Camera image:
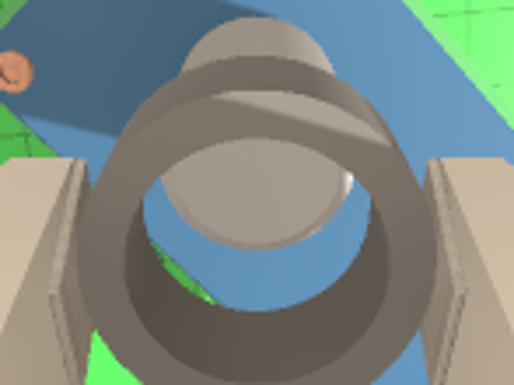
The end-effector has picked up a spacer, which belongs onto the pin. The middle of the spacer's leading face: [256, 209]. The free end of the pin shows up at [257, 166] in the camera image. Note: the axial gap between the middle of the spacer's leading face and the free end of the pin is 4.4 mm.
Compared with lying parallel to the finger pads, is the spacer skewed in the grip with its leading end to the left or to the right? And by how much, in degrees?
left, 0.1 degrees

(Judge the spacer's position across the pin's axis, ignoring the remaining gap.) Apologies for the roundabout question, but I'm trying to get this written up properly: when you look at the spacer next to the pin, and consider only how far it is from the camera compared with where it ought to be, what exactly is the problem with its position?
It's too far from the camera

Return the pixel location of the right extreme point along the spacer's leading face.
[409, 208]

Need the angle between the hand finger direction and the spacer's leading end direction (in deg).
22.4 degrees

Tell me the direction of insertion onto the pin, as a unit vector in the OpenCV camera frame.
[0.00, -0.42, 0.91]

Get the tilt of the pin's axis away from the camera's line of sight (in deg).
19.2 degrees

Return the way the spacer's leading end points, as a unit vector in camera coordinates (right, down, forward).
[0.00, -0.39, 0.92]

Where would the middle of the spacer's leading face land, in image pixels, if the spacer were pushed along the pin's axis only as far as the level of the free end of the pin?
[256, 195]
